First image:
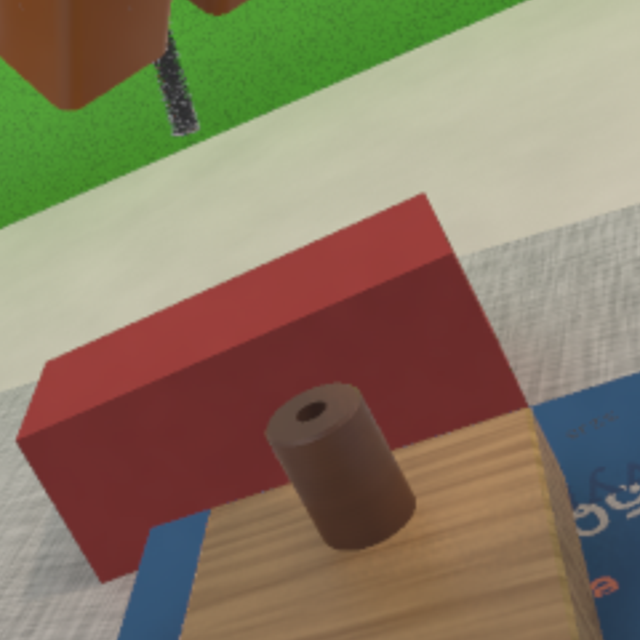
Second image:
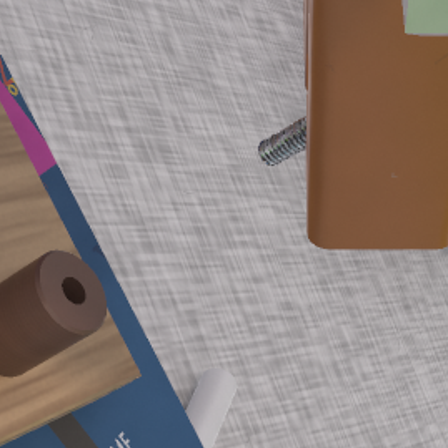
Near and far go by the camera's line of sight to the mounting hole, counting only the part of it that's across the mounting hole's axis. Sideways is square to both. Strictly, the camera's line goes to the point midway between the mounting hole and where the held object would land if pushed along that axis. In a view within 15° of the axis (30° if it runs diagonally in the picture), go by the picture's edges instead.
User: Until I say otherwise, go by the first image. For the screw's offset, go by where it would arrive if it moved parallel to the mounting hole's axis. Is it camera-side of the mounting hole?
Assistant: Yes.
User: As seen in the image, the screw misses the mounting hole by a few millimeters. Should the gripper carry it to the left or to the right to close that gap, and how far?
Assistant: To the left, 2.3 mm
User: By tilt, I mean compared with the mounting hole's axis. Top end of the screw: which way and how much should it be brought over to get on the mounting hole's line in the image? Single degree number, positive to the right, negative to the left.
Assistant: -12°
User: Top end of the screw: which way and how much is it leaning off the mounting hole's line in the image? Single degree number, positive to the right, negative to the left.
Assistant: 12°
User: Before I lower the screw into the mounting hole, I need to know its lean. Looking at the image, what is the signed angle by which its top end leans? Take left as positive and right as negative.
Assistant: -12°
